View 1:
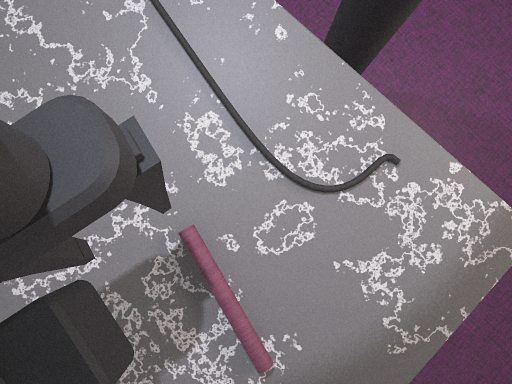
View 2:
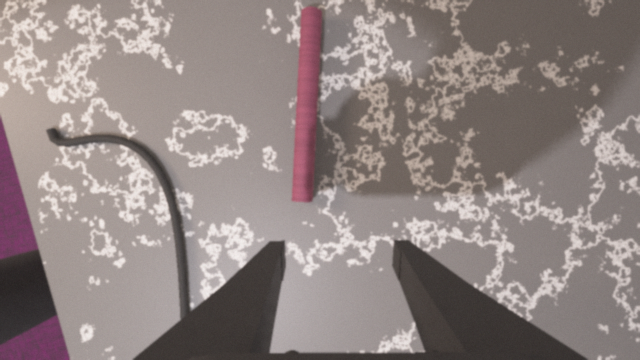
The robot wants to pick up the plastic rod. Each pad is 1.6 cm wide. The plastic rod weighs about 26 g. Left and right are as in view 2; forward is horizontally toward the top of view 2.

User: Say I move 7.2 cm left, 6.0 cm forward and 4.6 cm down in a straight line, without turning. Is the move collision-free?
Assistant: Yes
